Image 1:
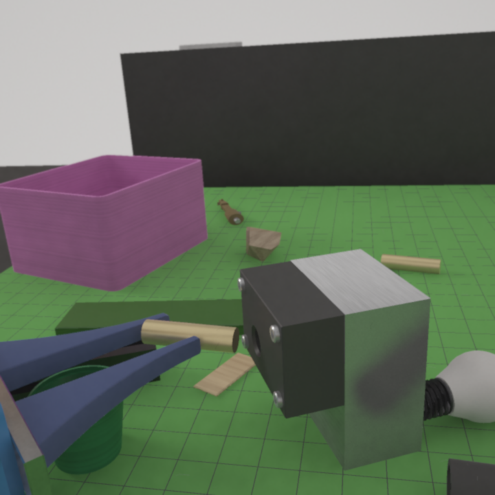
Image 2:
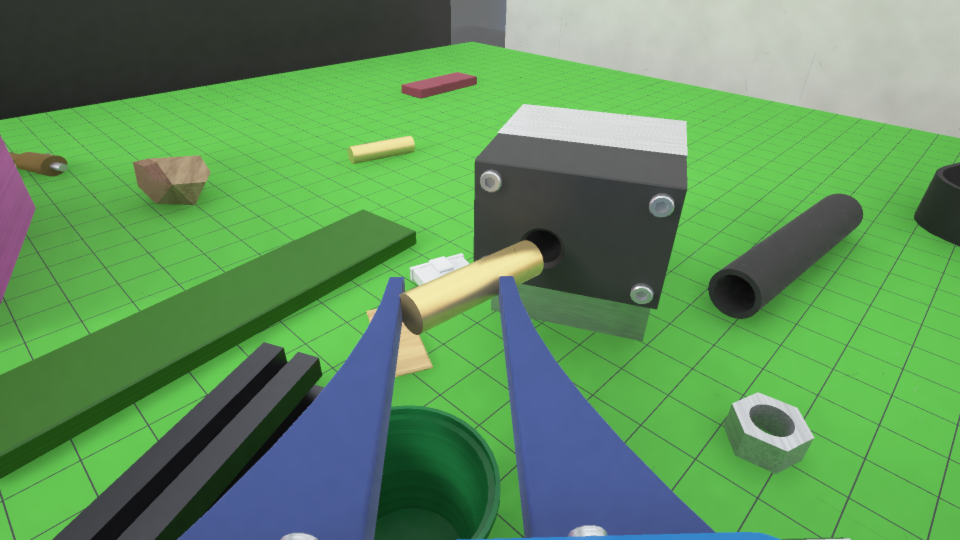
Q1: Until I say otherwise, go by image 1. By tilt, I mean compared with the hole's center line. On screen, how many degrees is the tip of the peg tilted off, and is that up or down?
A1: 16°, down

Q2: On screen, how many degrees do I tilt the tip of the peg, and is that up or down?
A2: 16°, up

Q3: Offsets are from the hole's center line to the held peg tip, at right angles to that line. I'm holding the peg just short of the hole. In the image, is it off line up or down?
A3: up

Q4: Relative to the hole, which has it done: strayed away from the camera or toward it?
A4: away

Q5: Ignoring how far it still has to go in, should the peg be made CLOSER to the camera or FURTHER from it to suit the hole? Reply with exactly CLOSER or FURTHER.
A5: CLOSER

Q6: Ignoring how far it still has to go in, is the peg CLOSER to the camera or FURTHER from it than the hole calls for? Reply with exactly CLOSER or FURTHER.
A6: FURTHER

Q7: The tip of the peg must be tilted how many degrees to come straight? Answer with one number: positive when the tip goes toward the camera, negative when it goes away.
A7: -27°

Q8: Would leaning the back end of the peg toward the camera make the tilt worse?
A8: No
